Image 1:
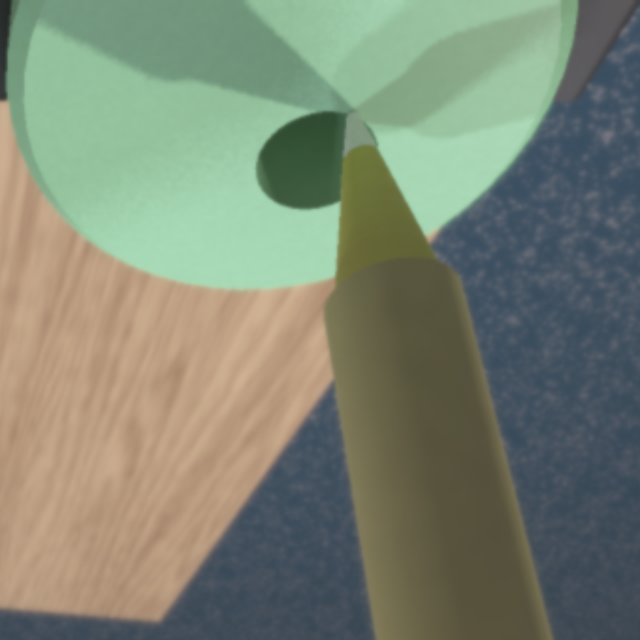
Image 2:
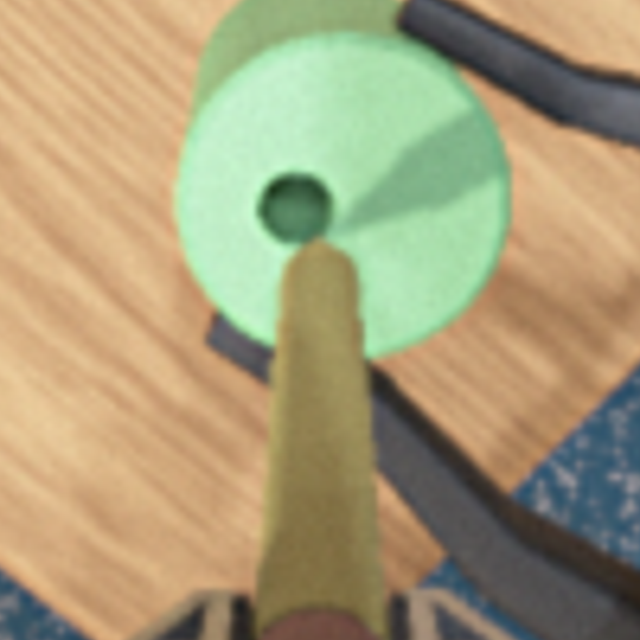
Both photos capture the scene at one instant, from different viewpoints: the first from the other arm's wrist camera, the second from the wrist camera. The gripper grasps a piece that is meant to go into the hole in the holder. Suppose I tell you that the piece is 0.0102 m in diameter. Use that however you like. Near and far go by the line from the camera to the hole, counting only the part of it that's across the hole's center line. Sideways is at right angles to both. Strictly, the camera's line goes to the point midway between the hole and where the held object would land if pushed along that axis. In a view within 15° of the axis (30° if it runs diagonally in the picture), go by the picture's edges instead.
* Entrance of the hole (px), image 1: (316, 163)
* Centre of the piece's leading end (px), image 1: (352, 116)
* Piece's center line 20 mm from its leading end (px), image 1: (390, 297)
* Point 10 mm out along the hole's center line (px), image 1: (329, 243)
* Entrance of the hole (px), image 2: (296, 209)
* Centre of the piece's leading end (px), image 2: (319, 239)
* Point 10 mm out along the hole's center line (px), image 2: (298, 227)
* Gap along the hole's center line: 0.2 mm
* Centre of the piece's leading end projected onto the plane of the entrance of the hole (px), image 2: (319, 239)
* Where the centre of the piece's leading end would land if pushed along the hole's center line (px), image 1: (352, 115)
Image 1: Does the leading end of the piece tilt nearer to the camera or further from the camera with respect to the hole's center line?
Nearer
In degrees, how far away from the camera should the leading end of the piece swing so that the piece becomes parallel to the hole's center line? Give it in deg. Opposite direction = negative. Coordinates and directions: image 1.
2
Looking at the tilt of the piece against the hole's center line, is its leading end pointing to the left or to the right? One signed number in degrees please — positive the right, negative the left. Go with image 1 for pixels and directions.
-1
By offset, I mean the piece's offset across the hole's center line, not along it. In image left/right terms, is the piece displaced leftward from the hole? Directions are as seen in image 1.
No
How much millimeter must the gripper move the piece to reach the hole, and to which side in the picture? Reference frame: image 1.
3.7 mm to the left
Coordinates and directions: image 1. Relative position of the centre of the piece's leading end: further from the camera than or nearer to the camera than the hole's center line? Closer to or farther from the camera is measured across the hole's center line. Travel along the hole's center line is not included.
Nearer
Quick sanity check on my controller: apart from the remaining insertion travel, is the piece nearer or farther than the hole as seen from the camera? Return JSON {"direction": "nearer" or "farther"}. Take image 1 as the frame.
{"direction": "nearer"}
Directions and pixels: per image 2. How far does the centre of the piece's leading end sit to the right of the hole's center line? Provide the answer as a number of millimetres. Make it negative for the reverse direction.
3.3
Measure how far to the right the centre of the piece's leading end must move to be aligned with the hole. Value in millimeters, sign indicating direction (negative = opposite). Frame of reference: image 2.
-3.3
